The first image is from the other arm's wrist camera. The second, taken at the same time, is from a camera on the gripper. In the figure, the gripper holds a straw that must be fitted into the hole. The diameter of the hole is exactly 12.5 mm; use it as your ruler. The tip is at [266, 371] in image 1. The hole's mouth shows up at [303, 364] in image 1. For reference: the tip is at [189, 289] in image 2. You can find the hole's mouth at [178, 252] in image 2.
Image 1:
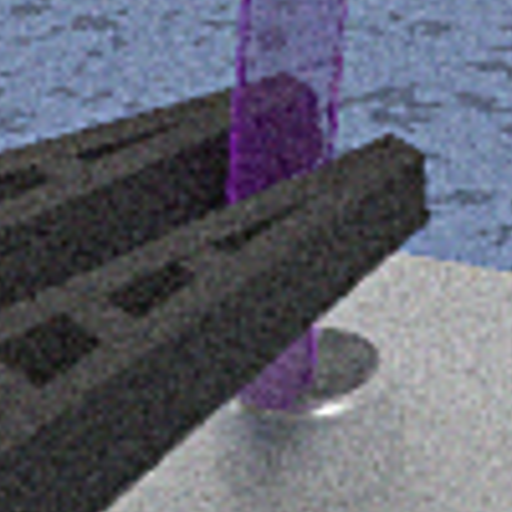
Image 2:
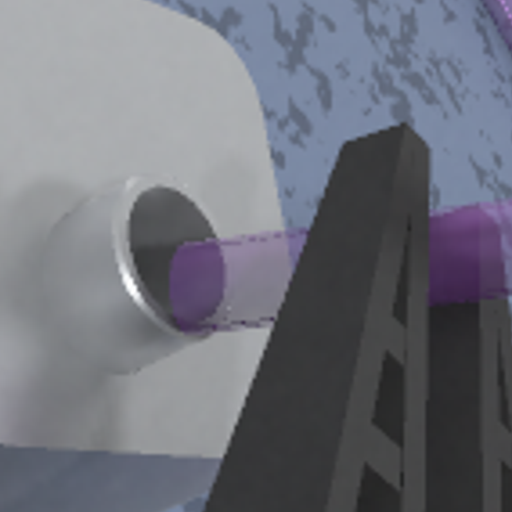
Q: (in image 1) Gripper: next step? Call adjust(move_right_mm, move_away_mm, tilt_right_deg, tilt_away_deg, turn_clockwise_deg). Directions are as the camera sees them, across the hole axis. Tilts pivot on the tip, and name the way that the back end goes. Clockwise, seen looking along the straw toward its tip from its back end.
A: adjust(2.9, 2.9, -7, 19, 0)
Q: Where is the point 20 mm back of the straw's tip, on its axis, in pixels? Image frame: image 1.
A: [279, 191]
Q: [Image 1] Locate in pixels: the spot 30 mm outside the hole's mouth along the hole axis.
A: [271, 24]
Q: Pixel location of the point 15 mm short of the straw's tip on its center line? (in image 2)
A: [353, 267]
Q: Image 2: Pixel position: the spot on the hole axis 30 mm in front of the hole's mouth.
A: [454, 113]
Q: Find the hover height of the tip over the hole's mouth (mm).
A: 1.4
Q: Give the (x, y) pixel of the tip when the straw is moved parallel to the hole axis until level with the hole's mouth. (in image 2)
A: [177, 295]
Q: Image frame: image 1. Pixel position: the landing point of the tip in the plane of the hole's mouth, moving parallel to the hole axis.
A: [268, 386]
